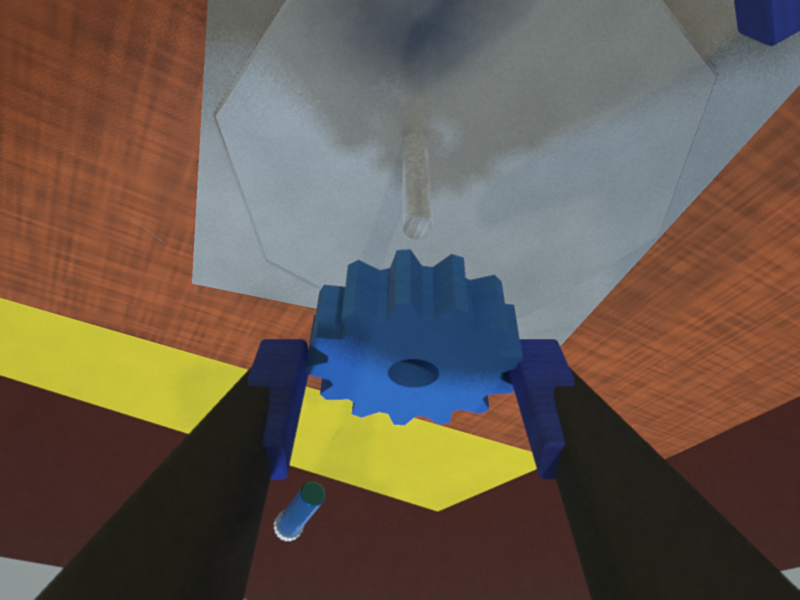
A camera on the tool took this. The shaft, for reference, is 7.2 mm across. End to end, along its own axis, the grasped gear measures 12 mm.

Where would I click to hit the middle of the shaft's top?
(418, 228)
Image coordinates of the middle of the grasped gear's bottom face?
(413, 321)
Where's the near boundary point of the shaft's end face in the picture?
(417, 216)
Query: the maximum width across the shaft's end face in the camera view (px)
30
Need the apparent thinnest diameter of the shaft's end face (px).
23
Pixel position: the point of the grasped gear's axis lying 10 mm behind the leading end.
(413, 363)
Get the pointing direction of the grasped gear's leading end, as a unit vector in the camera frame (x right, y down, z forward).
[0.03, -0.74, 0.67]
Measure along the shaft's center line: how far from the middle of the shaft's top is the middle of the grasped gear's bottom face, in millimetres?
29.4 mm
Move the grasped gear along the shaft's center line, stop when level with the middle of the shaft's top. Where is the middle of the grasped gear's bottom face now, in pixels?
(411, 224)
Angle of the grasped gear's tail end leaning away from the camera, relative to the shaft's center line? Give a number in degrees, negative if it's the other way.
0
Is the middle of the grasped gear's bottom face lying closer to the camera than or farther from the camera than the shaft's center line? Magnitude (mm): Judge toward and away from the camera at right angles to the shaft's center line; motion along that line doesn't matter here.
1.3 mm closer
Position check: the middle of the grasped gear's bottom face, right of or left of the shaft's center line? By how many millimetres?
1.6 mm left
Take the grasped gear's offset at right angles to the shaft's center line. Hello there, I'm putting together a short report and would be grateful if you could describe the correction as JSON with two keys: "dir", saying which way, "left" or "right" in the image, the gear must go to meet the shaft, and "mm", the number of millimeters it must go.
{"dir": "right", "mm": 1.6}
